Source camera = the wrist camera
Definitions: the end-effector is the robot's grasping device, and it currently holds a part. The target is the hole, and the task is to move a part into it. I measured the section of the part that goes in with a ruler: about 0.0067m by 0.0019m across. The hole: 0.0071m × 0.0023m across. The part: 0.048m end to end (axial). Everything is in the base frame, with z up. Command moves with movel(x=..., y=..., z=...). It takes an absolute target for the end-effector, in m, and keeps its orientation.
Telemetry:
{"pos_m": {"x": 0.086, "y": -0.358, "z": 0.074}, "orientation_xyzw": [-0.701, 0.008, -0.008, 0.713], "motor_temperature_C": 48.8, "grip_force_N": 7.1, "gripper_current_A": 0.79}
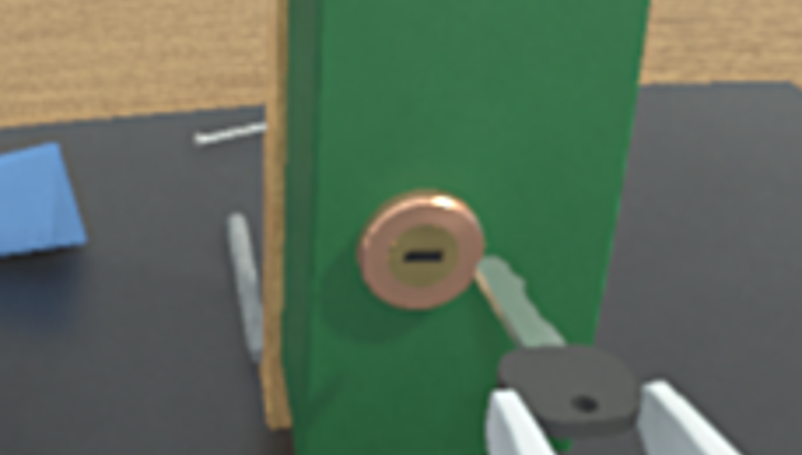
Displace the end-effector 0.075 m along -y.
movel(x=0.086, y=-0.433, z=0.074)
